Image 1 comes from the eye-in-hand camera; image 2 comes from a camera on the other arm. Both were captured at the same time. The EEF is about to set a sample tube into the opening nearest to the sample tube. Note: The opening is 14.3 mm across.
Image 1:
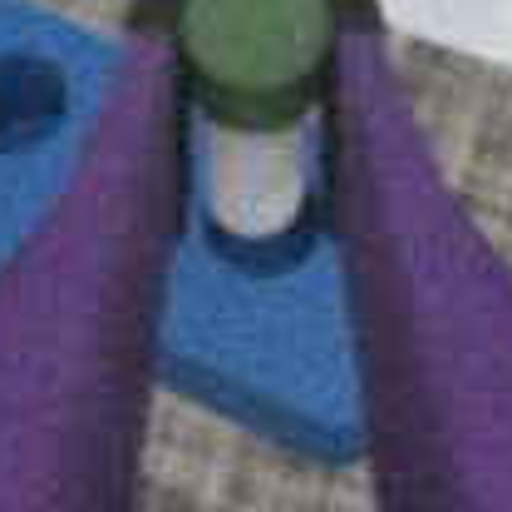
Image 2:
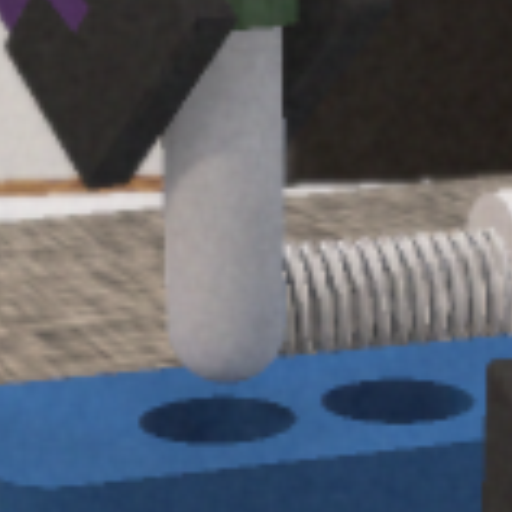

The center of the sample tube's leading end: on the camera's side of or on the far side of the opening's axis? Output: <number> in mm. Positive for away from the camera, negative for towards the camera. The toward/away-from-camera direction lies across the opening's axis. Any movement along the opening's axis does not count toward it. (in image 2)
0.7
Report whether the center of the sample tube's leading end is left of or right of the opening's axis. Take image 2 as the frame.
right
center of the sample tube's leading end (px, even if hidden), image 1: [253, 206]
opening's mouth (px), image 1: [264, 218]
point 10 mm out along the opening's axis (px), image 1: [265, 183]
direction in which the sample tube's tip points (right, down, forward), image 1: [-0.01, 0.53, 0.85]
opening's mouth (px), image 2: [217, 419]
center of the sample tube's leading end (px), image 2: [227, 380]
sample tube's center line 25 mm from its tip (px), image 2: [221, 101]
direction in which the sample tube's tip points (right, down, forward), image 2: [0.02, 0.96, 0.28]
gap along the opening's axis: 3.5 mm
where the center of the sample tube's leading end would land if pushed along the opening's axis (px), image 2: [228, 417]
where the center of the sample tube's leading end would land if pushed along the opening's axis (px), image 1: [253, 217]
